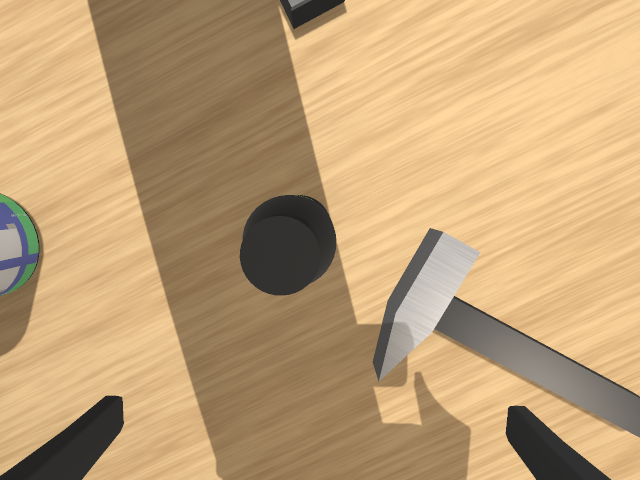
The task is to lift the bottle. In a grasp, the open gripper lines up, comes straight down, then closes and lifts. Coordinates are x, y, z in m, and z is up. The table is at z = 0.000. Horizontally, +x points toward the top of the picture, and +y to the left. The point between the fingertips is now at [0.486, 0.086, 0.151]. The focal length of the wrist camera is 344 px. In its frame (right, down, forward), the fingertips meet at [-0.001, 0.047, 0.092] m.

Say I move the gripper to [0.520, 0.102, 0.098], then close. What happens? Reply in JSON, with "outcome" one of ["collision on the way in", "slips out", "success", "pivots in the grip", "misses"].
{"outcome": "success"}
